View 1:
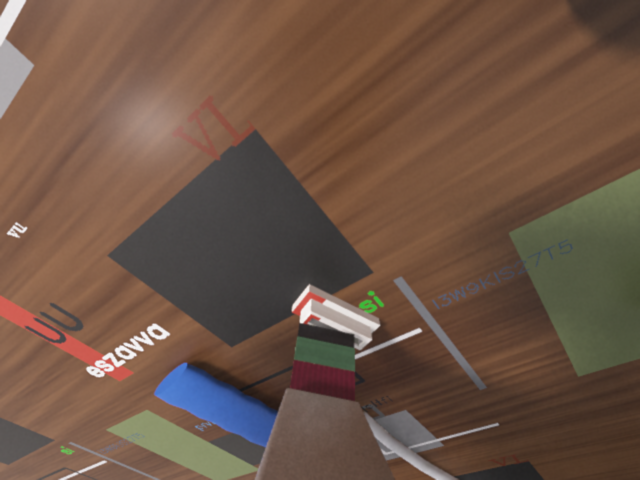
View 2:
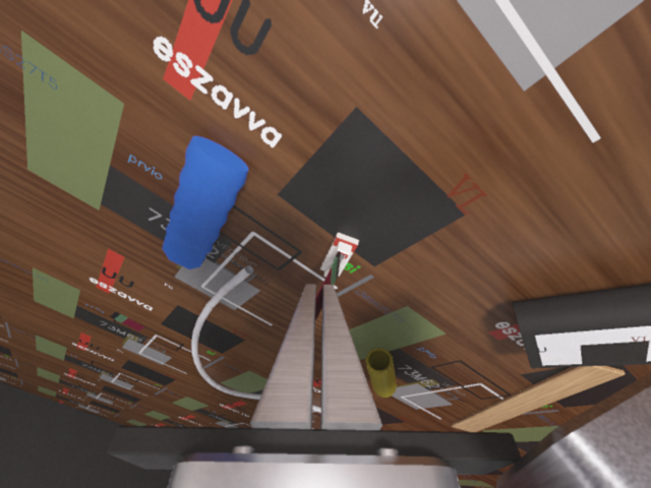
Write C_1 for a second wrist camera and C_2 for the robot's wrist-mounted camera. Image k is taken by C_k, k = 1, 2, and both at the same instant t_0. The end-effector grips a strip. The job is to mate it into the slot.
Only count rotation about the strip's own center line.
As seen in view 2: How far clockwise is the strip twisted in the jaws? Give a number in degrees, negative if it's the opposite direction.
-0.2
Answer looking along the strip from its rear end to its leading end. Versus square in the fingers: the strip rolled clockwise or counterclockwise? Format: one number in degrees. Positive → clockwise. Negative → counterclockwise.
-0.2
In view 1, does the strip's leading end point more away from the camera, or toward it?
away
